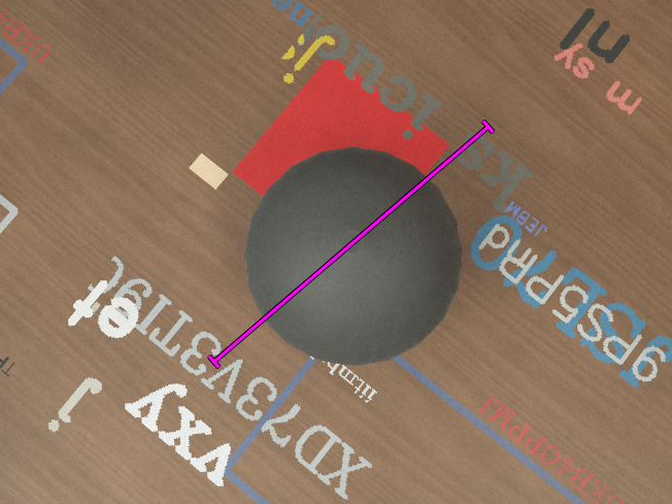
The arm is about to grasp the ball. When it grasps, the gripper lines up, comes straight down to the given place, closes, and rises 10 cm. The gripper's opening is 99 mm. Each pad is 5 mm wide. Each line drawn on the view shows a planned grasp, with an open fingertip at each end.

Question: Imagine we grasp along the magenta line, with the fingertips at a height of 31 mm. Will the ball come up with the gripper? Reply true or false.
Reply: true
